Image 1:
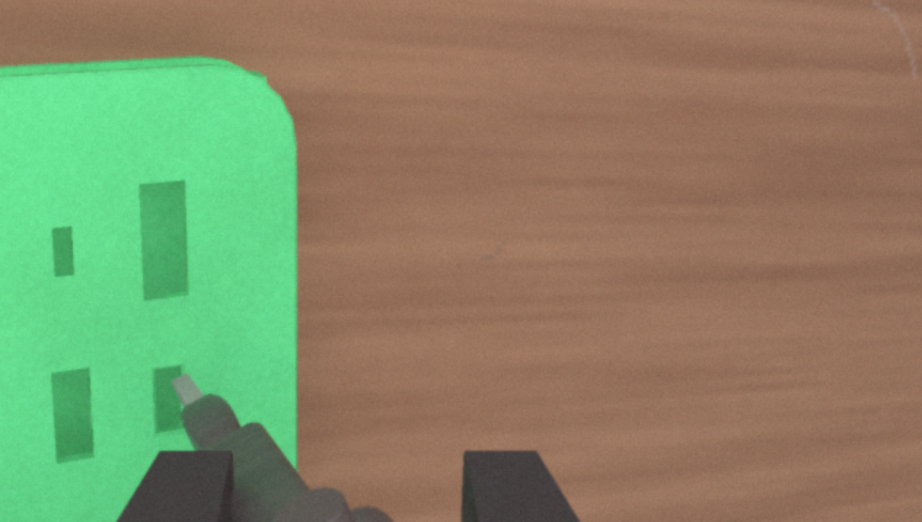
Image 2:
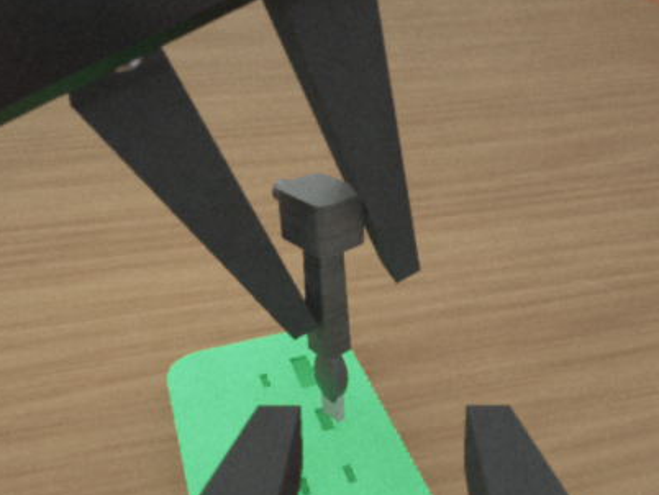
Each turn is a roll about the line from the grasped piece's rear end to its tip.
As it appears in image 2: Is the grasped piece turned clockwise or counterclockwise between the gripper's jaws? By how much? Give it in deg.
counterclockwise, 22°

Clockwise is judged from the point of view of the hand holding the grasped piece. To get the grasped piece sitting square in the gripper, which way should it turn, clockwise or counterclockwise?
clockwise

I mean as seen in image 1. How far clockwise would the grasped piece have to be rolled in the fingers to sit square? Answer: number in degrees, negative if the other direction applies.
22

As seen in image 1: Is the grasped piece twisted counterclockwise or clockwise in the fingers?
counterclockwise
